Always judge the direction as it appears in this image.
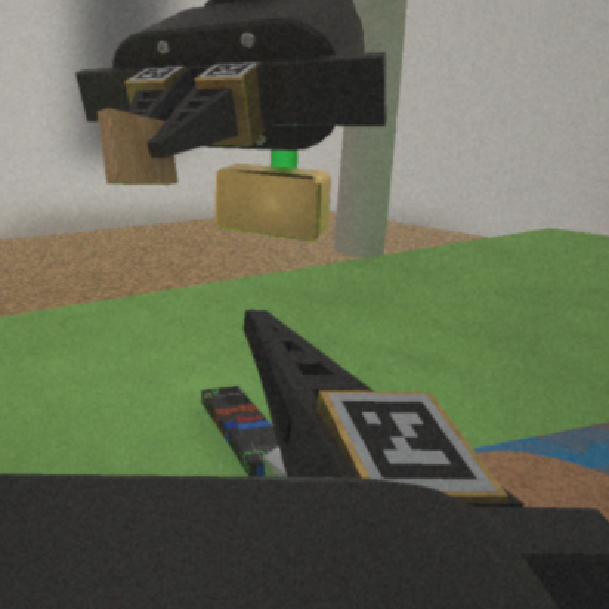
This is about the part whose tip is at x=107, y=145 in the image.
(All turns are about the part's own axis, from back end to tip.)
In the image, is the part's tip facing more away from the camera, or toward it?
toward
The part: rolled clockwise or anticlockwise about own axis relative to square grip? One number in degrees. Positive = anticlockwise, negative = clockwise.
14
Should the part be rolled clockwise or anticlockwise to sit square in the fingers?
clockwise
